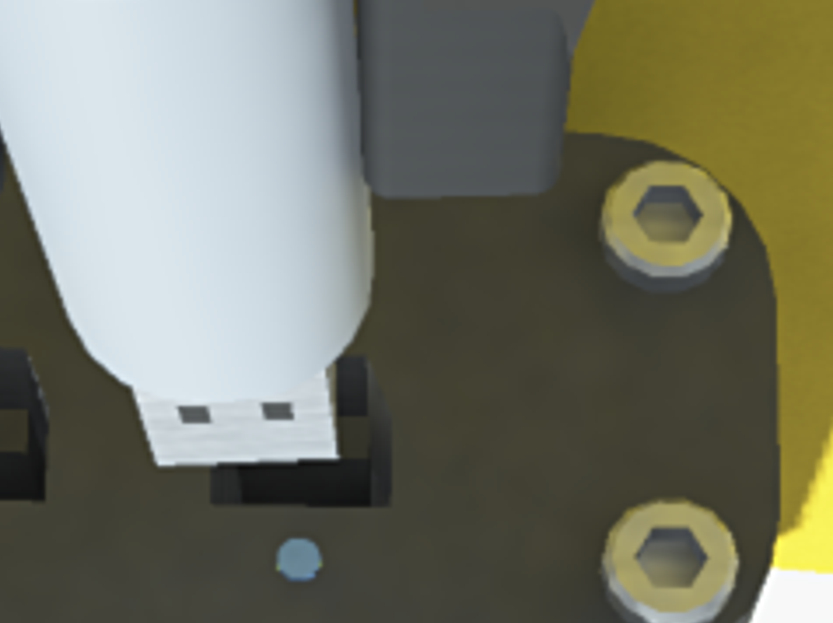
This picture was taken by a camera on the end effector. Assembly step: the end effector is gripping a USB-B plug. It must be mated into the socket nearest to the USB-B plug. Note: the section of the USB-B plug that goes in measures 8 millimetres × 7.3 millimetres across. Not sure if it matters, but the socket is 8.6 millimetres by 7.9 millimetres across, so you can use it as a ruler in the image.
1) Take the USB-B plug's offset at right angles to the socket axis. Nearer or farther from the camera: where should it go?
farther

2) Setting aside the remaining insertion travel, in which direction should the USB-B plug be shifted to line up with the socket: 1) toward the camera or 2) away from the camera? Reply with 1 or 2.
2

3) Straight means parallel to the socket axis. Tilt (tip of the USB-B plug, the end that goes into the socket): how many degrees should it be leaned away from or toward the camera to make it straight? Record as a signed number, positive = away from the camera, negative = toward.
-2.9°

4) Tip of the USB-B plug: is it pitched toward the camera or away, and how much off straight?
Away, 2.9°

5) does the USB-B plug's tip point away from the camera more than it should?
yes

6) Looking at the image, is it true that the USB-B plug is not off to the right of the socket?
Yes

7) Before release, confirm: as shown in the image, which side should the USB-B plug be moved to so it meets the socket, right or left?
Right

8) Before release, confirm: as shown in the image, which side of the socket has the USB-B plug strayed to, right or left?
Left

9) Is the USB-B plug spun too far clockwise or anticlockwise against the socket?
anticlockwise

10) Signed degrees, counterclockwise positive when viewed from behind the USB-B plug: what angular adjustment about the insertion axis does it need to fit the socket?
-3.1

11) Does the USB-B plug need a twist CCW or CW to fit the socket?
It needs a 3.1° twist CW.

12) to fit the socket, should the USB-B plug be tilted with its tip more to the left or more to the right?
left

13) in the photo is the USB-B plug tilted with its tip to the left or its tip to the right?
right

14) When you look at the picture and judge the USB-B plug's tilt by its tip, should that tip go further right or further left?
The tip should go further left.
